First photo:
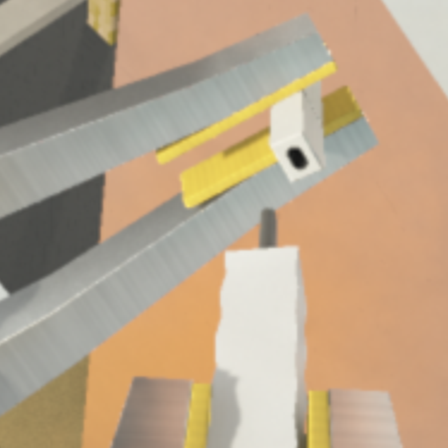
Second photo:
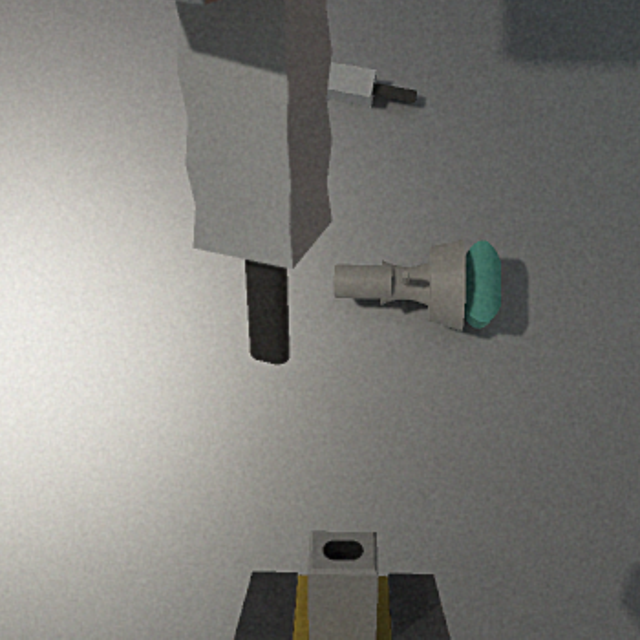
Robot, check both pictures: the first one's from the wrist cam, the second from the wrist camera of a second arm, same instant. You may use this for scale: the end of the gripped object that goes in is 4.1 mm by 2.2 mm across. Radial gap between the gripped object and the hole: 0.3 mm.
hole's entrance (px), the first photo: (297, 158)
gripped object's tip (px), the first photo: (269, 220)
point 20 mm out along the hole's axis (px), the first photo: (297, 228)
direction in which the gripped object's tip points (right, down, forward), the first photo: [0.07, -0.34, 0.94]
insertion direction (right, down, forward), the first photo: [0.06, -0.34, 0.94]
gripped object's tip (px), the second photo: (270, 355)
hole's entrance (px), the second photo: (343, 550)
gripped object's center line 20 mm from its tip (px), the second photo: (261, 172)
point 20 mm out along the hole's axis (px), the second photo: (344, 413)
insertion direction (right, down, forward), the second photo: [0.00, 0.89, 0.46]
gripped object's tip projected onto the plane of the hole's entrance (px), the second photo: (278, 553)
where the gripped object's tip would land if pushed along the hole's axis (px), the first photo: (273, 123)
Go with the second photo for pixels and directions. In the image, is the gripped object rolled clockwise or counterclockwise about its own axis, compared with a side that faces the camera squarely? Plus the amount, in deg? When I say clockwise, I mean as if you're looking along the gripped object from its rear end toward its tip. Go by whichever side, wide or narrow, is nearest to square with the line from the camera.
27° clockwise
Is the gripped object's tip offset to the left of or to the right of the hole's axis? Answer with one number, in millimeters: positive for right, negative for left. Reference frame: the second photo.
-7.3
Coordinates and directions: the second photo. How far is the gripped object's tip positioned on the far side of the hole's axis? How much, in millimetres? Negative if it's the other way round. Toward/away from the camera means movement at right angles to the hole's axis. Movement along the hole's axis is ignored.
-0.1
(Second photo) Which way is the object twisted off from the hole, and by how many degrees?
Clockwise, 20°
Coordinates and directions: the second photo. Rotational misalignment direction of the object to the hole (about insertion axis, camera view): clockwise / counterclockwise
clockwise
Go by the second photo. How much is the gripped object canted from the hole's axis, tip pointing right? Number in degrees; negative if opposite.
0
